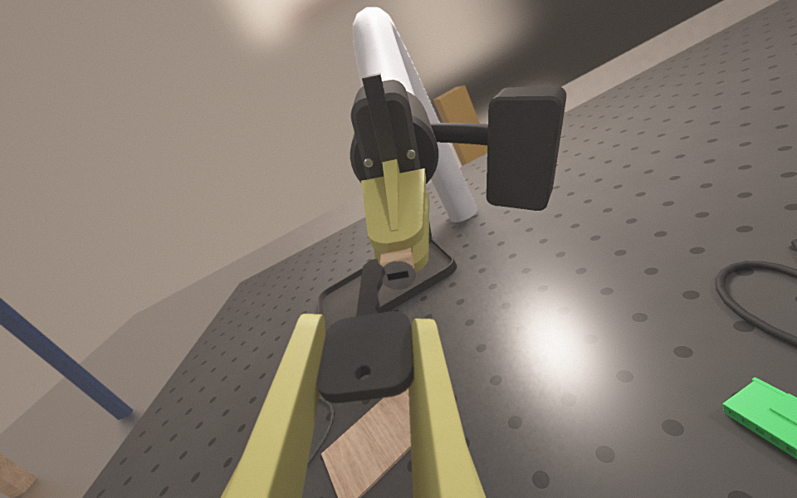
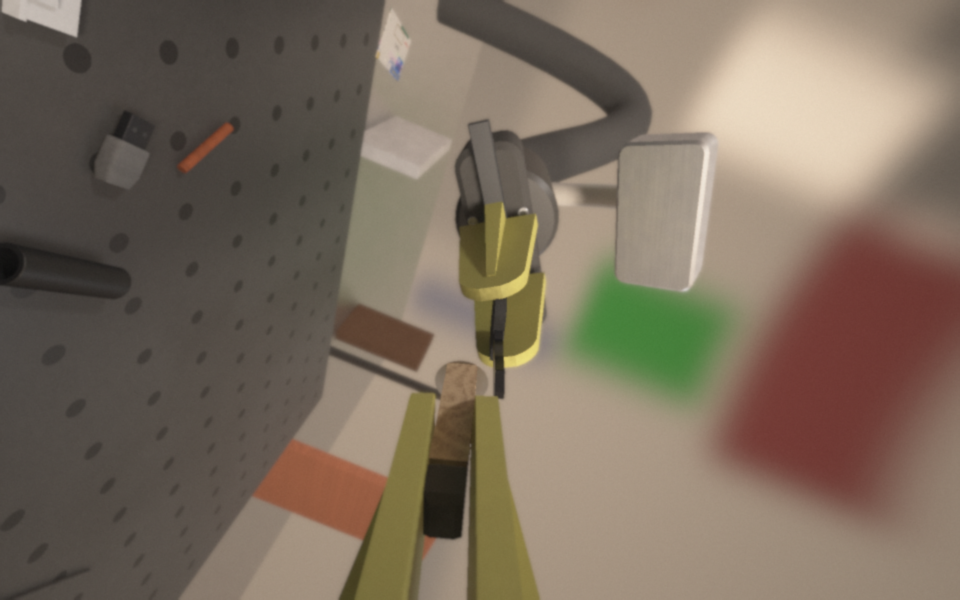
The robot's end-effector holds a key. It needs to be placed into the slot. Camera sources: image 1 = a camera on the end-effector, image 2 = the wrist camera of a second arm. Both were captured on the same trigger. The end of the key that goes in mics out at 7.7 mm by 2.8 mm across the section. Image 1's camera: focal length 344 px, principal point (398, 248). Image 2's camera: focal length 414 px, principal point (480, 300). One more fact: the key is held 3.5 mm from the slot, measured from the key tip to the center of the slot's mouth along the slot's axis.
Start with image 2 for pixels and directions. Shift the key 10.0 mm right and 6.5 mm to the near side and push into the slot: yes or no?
No. That move goes the wrong way. Move the key 10.0 mm left and 6.5 mm to the near side. Then slide it straight in.

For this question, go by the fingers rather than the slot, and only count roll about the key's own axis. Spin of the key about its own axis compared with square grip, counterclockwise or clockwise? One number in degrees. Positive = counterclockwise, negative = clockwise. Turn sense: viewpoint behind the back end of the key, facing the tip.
+16
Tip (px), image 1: (374, 262)
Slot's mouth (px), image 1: (397, 275)
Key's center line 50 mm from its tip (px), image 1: (363, 388)
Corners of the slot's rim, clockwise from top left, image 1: (386, 274), (407, 270), (409, 277), (388, 280)
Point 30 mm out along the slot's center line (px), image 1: (399, 335)
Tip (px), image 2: (499, 395)
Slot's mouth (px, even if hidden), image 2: (461, 382)
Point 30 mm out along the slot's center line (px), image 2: (470, 319)
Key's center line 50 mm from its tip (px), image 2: (497, 305)
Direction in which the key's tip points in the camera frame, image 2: [-0.03, 0.47, -0.88]
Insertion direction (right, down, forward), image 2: [-0.05, 0.48, -0.87]
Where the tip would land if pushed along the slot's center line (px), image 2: (499, 404)
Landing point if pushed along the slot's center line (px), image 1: (375, 256)

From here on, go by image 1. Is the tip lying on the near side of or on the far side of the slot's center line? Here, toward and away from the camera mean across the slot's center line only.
Near side

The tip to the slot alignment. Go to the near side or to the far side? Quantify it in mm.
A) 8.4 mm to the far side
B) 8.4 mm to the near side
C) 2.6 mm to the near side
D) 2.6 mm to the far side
A
